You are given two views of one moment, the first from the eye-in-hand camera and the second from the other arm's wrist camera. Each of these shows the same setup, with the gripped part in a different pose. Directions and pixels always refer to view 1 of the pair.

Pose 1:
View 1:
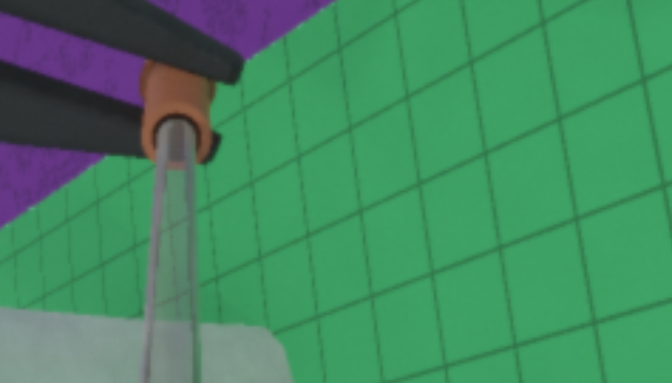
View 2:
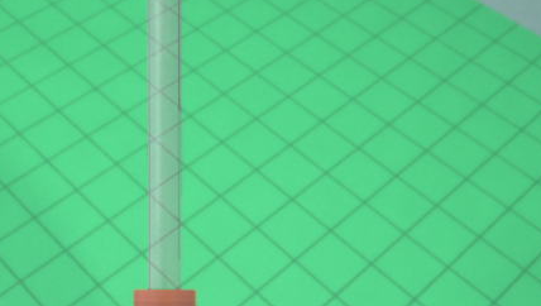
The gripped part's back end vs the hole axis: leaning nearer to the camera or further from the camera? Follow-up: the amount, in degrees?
0 degrees
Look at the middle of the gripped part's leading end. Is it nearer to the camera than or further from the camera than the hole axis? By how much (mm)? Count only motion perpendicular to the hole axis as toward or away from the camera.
0 mm
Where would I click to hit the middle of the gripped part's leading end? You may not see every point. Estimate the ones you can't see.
[176, 137]
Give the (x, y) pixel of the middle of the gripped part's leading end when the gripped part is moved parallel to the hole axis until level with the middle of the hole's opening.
[176, 137]

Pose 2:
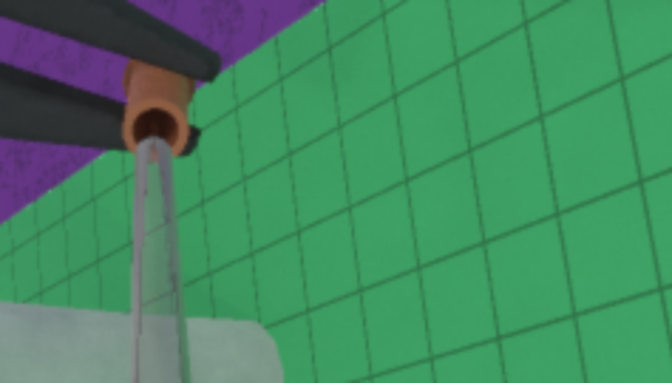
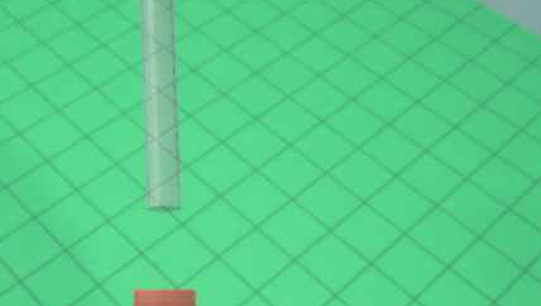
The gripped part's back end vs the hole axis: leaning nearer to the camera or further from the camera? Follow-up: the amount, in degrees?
Nearer, 2 degrees
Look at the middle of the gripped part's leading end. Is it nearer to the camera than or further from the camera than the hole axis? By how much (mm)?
0 mm
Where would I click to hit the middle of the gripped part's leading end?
[153, 156]
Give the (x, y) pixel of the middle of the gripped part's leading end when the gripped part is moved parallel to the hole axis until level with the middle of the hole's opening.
[155, 131]

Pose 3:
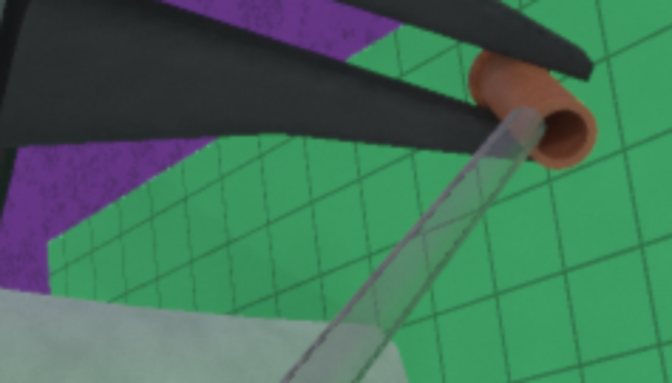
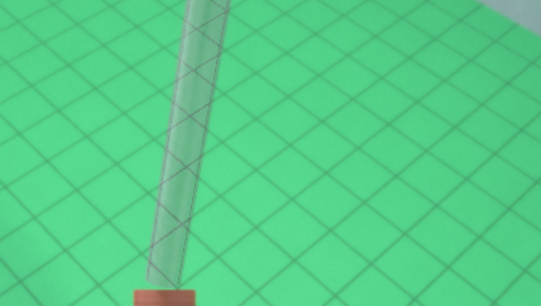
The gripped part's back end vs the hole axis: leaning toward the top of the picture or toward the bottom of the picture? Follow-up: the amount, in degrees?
Down, 2 degrees
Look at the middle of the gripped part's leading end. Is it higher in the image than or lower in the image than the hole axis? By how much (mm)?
Higher, 2 mm
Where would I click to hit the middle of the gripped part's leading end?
[525, 126]
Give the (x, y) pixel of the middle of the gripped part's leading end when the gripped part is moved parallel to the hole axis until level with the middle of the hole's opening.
[522, 123]

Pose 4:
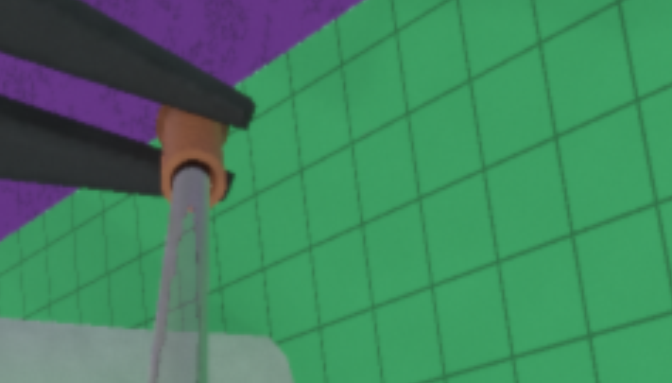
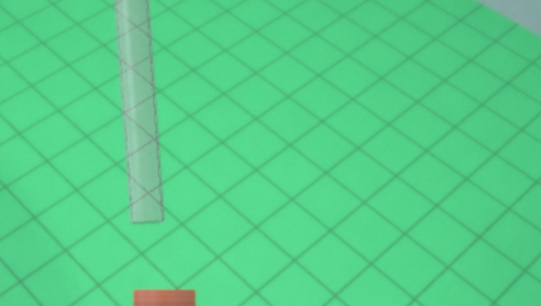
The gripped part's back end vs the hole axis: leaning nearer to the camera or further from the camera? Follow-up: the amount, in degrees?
Nearer, 5 degrees
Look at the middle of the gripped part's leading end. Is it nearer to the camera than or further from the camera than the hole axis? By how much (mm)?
Nearer, 3 mm
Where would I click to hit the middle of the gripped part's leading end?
[191, 186]
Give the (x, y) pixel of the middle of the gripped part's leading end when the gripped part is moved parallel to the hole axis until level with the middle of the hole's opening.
[191, 164]
